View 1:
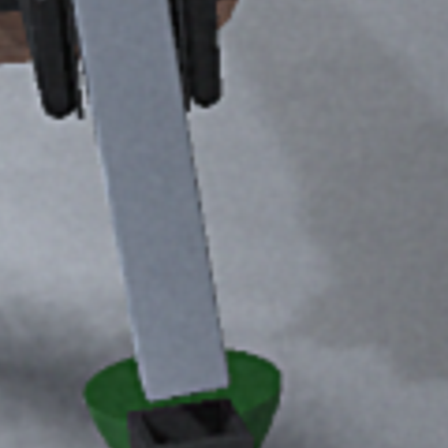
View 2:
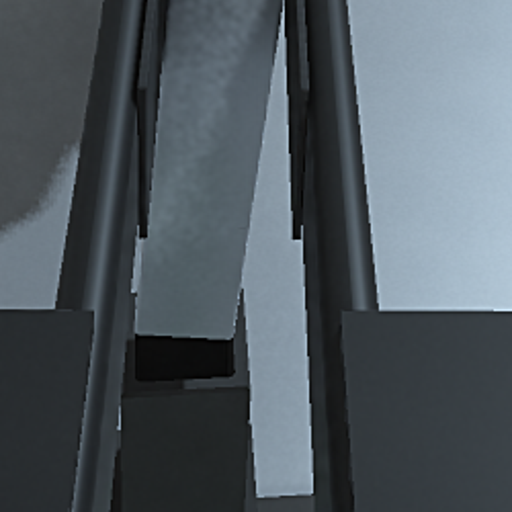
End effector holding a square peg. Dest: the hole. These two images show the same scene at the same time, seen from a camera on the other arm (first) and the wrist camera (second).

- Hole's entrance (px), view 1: [188, 422]
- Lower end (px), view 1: [184, 378]
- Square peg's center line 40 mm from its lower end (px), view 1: [130, 69]
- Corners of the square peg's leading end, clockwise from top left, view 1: [138, 370], [218, 355], [231, 387], [148, 403]
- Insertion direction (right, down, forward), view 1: [0.02, 0.91, 0.42]
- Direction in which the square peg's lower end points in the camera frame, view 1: [0.08, 0.88, 0.47]
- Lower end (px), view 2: [185, 300]
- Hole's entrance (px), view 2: [184, 338]
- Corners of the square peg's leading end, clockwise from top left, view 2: [139, 259], [234, 265], [233, 342], [133, 336]
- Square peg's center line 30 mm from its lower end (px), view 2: [212, 82]
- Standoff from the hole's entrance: 6.1 mm
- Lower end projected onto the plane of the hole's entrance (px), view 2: [184, 338]
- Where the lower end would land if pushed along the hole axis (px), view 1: [188, 422]
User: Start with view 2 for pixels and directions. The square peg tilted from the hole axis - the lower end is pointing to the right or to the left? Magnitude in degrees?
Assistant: Left, 4°
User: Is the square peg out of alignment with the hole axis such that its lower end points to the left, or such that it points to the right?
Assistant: Left
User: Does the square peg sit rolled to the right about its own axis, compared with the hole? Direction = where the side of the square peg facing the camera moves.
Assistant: No
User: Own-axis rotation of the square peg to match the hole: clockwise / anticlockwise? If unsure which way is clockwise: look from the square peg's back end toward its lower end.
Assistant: Anticlockwise
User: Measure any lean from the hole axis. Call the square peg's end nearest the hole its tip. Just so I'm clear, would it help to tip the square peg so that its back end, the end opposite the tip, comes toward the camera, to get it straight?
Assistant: Yes
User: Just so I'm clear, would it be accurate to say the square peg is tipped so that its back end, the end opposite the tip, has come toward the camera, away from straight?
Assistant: No
